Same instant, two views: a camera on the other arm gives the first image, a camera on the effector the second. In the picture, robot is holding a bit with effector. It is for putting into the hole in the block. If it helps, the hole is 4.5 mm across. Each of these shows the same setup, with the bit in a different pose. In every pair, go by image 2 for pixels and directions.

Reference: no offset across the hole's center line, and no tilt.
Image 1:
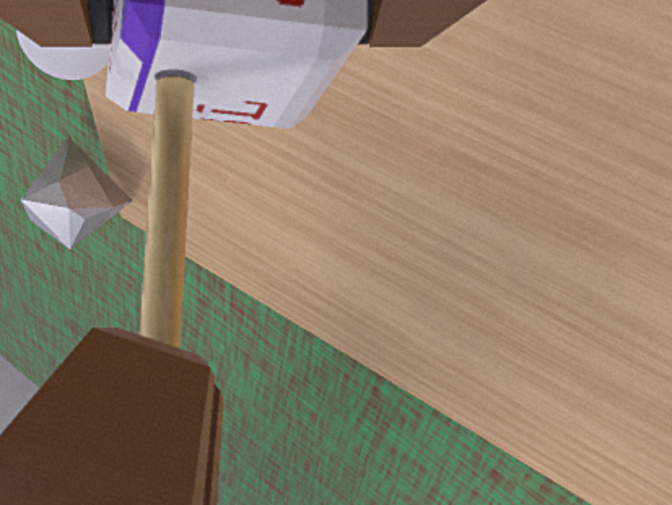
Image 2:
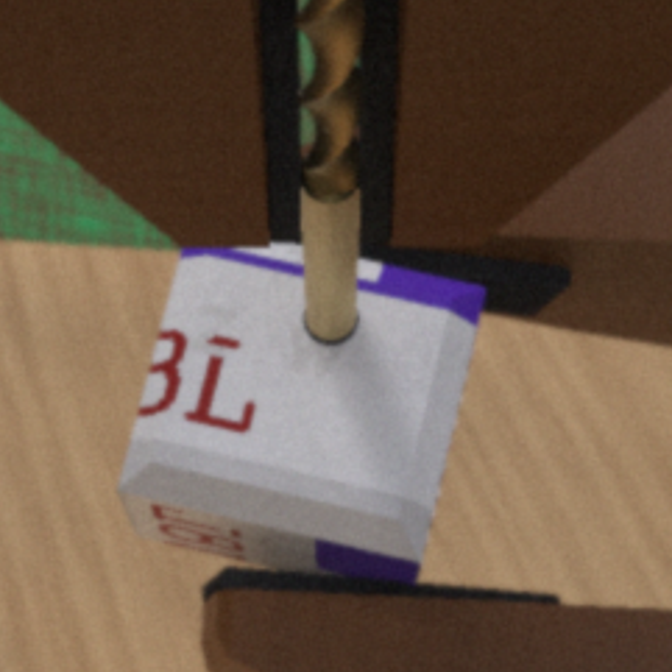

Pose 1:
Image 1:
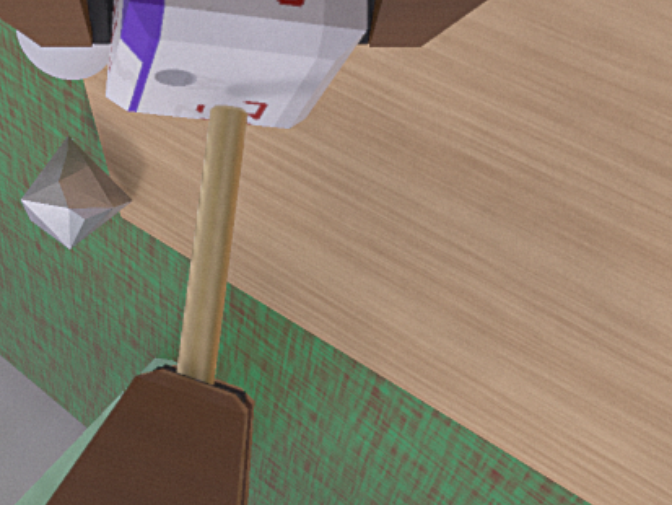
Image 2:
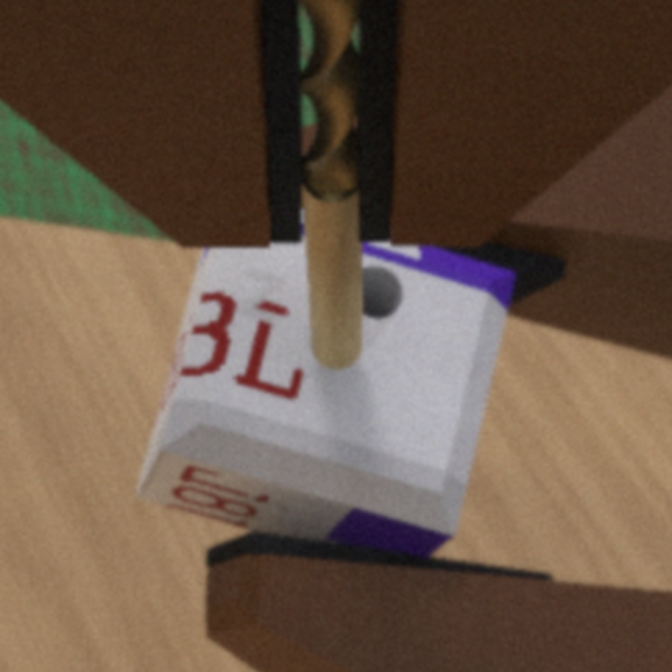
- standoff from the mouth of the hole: 0.0018 m

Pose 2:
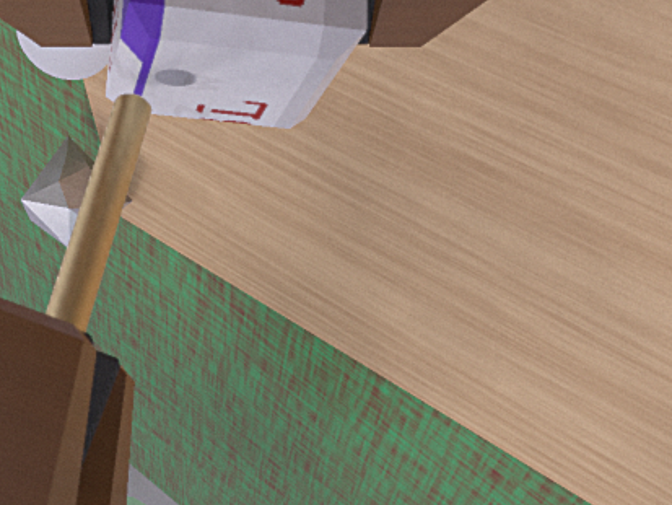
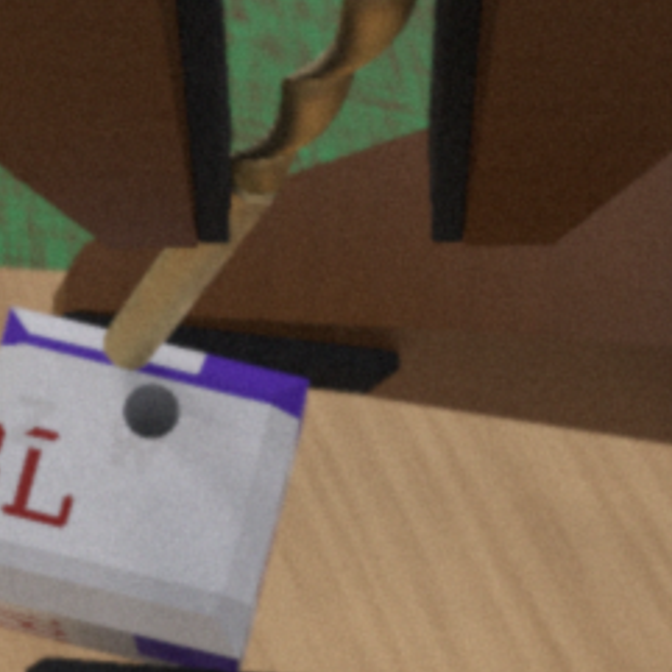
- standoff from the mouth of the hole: 0.0022 m

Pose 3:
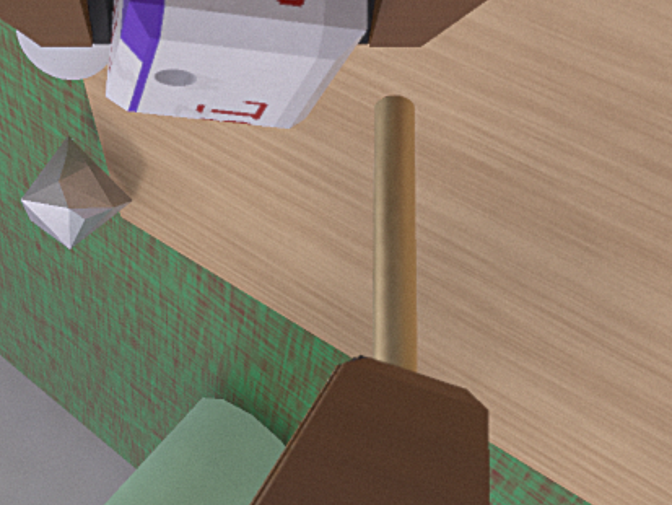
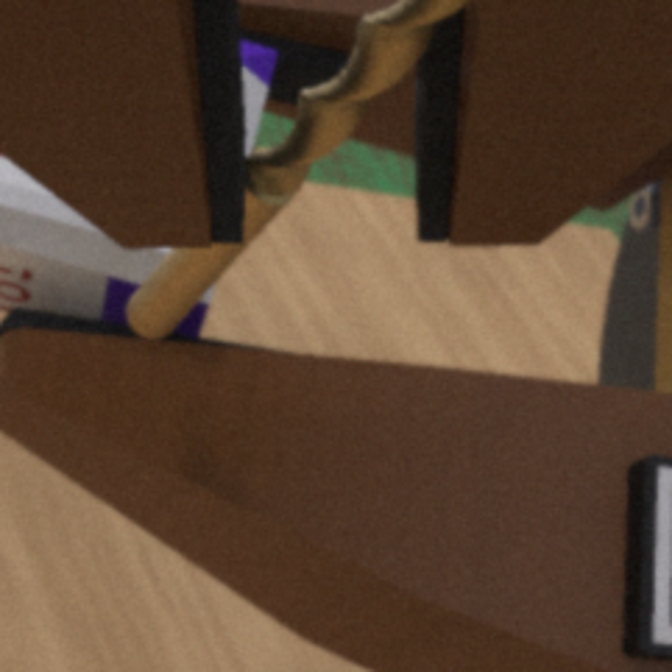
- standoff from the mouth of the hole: 0.0031 m
